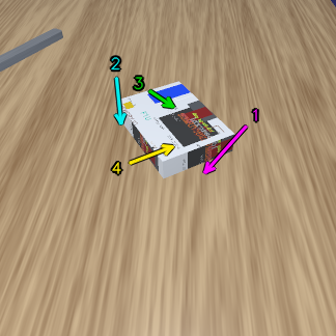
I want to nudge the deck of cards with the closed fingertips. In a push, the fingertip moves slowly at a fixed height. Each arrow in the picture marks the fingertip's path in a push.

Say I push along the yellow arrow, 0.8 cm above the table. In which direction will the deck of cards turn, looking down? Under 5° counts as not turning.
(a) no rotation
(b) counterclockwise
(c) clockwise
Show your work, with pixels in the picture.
The push goes from (130, 162) to (172, 146).
In the picture, it goes mostly right.
The center of mass is at (172, 124).
The push's line passes below the center of mass.
Pushing right, below the center of mass, turns it counterclockwise.
Answer: b
